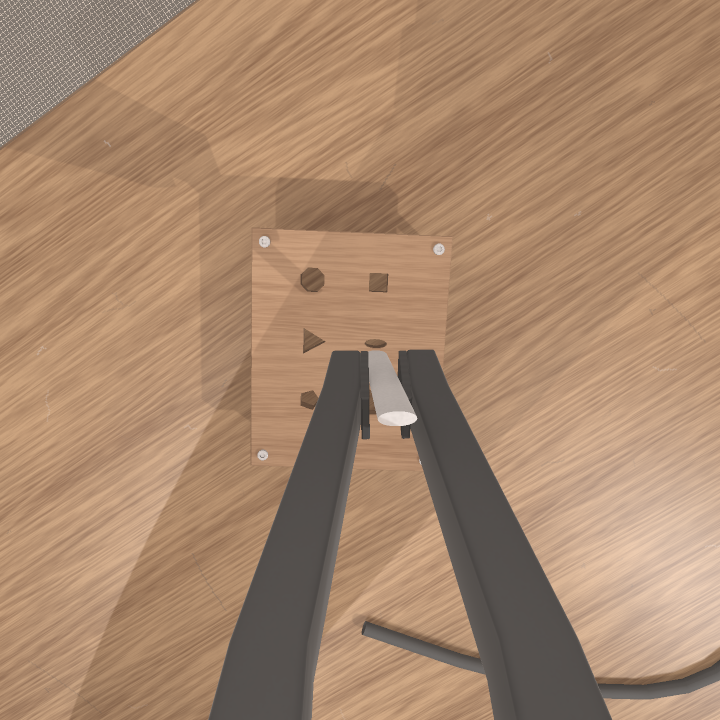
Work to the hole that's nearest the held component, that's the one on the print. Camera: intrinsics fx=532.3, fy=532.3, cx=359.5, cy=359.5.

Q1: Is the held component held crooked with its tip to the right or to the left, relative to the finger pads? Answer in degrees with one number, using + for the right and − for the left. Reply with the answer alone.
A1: -2.0
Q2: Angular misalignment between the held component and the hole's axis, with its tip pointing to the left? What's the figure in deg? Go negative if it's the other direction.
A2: 1.1
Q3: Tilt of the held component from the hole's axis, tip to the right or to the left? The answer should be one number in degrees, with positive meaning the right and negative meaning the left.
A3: -1.1
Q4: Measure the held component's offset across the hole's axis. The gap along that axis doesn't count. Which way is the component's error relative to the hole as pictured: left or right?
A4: Left
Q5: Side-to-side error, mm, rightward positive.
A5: -1 mm
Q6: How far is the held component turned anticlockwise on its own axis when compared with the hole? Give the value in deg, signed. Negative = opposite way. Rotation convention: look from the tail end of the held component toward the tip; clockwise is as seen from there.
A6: 3.2
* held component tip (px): (375,355)
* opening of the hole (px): (375,343)
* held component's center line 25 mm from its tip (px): (379,368)
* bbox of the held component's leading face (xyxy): [363, 350, 386, 359]
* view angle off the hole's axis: 9.3 deg
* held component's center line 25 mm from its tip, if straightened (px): (378,368)
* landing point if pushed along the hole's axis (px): (372,343)
